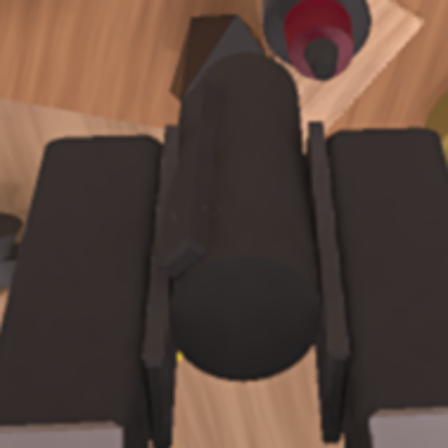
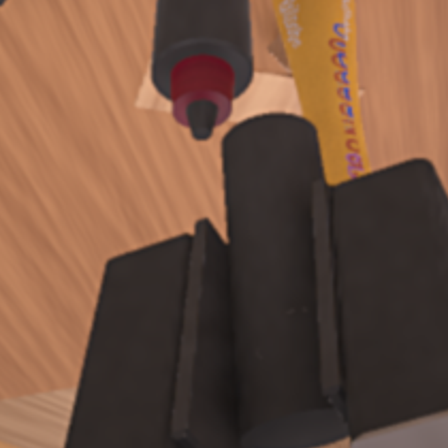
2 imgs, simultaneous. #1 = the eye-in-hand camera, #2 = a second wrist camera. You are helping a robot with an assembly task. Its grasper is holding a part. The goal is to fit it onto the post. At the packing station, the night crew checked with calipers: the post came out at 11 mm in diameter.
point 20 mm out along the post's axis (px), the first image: [339, 169]
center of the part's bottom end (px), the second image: [269, 139]
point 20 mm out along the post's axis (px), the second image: [200, 251]
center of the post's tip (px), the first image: [324, 72]
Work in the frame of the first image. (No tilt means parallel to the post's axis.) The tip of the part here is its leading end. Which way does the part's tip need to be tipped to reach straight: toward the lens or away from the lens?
Toward the lens, by 5°.
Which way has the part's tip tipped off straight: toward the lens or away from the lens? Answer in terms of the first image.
Away from the lens, by 5°.
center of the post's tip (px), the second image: [201, 134]
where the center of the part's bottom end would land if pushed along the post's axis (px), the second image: [267, 111]
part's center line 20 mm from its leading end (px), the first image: [246, 192]
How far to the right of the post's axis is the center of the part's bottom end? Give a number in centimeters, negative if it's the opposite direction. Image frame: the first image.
-1.14
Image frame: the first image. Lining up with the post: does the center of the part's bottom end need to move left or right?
right
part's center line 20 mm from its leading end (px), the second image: [285, 270]
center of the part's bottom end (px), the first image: [246, 98]
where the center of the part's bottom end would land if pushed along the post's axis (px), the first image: [246, 74]
